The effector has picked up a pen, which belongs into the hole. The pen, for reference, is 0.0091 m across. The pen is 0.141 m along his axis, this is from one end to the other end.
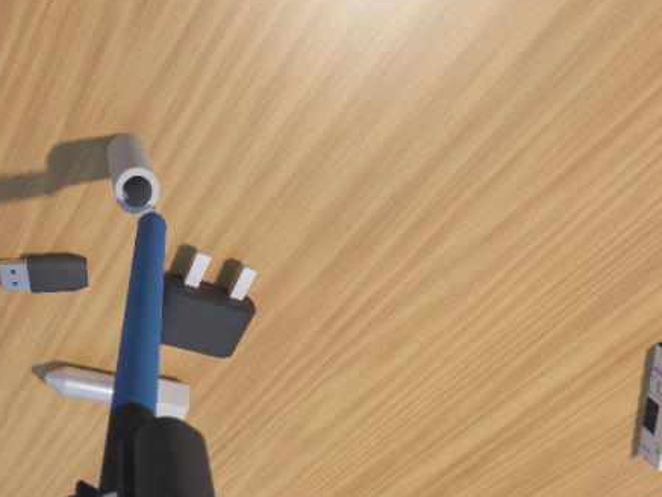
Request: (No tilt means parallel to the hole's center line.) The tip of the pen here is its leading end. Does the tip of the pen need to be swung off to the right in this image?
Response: No.

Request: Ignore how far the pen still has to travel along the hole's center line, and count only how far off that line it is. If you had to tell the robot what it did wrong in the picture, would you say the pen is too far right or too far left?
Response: I'd say it's too far right.

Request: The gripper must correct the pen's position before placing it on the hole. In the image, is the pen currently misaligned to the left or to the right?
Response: To the right

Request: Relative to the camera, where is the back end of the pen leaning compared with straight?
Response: Toward the camera

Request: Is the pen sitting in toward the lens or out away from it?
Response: out

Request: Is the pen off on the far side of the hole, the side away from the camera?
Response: Yes
